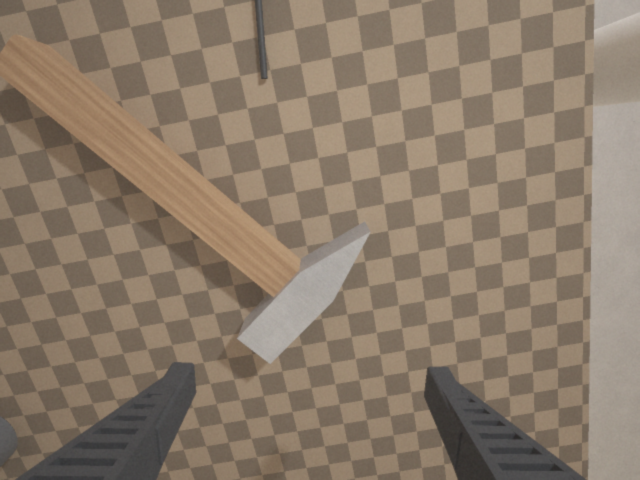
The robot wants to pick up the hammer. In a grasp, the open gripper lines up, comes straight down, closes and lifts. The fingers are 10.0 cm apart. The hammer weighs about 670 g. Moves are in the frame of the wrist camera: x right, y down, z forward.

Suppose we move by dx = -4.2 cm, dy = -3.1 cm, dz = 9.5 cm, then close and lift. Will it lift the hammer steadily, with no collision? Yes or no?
No

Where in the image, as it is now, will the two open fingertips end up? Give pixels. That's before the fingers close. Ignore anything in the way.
(182, 281) and (326, 284)

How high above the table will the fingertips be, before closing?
1.1 cm

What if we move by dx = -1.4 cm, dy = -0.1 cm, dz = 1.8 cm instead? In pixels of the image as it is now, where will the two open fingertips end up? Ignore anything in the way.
(179, 360) and (384, 364)

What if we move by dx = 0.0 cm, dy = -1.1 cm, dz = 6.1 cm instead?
(230, 321) and (395, 324)

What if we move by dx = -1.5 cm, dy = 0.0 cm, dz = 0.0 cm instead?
(160, 378) and (389, 381)

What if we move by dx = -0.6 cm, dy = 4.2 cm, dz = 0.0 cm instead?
(181, 474) and (411, 477)

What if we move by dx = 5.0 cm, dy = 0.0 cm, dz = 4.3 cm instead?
(313, 348) and (492, 351)
